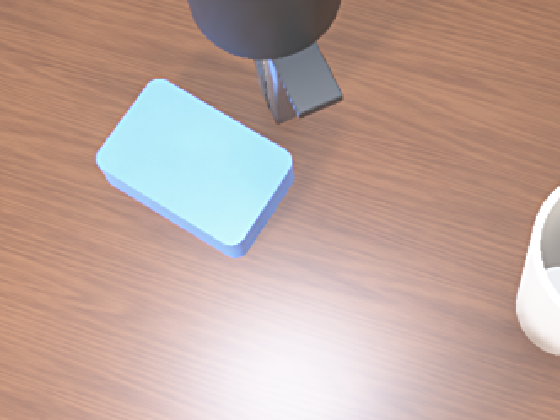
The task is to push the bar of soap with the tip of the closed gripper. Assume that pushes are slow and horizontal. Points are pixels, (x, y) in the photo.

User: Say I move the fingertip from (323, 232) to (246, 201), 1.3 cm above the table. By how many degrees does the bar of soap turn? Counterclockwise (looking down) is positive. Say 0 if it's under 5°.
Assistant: 0
